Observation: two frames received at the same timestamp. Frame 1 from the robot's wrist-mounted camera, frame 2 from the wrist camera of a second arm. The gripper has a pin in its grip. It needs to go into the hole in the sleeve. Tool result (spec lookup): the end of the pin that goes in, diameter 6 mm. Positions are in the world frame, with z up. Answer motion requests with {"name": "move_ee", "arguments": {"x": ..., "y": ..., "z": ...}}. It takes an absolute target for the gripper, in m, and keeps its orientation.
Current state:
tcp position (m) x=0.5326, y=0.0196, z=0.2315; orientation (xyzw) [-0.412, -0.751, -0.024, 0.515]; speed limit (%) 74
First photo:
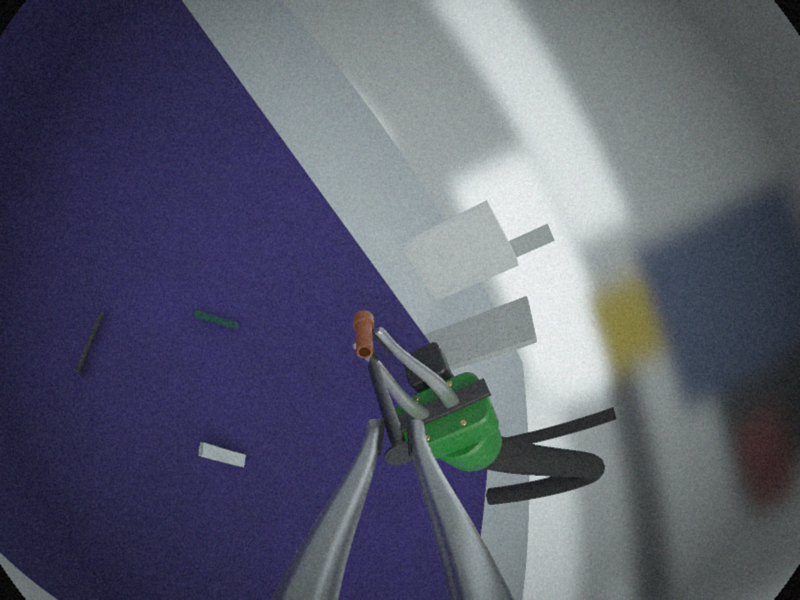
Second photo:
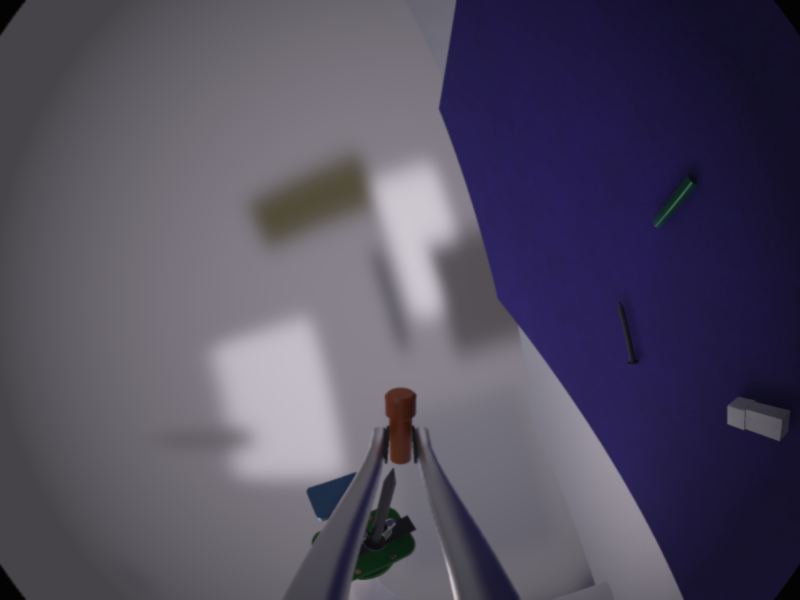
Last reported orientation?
[-0.412, -0.751, -0.024, 0.515]

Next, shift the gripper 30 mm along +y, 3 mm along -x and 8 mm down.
{"name": "move_ee", "arguments": {"x": 0.5296, "y": 0.0496, "z": 0.2235}}
